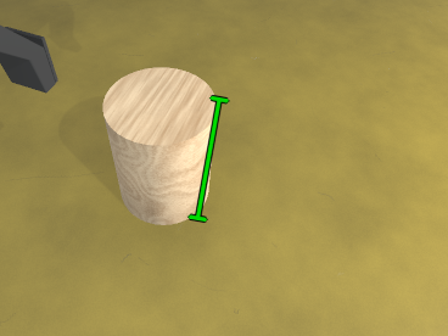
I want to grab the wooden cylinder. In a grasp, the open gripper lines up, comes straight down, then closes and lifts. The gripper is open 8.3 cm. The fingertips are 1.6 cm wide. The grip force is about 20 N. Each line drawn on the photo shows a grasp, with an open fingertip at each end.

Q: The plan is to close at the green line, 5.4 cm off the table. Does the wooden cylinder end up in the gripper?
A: No
